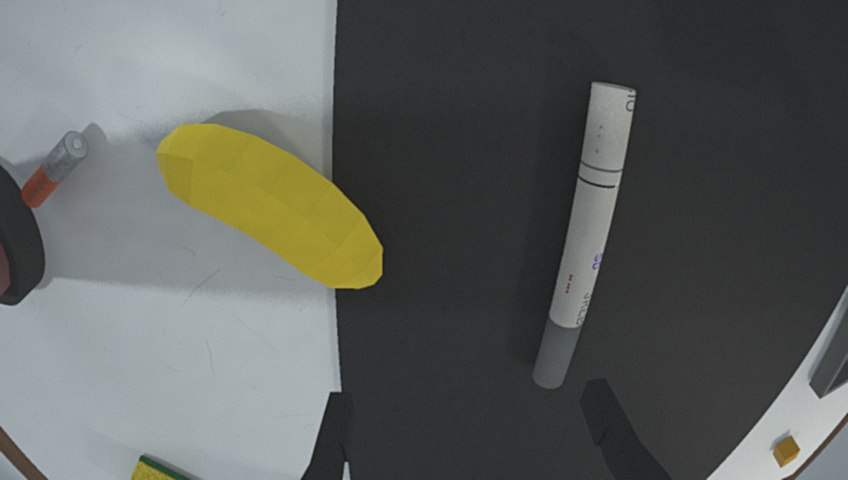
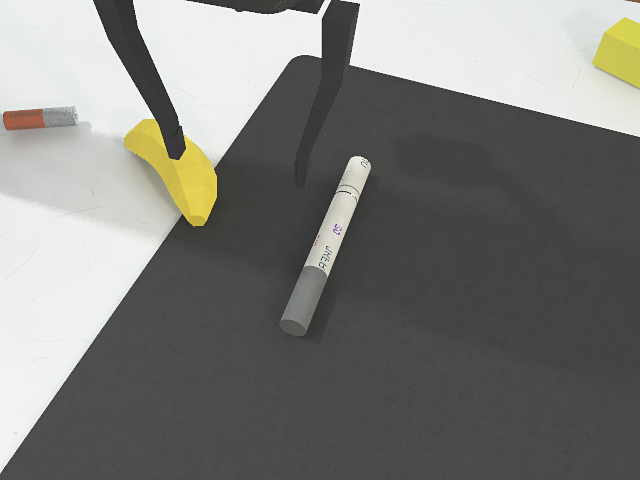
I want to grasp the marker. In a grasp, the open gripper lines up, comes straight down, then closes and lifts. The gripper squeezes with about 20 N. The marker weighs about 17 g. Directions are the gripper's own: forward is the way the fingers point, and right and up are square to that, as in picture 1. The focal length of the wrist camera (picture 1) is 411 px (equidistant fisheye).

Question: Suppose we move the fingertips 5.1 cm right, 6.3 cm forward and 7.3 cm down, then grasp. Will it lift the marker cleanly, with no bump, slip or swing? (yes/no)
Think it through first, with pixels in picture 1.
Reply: Open fingertips: (479, 394) and (600, 382)
Their height above the table: 0.4 cm
Way in: clear.
Between the pads: nothing. They close 0.9 cm to the side of it.
Answer: no
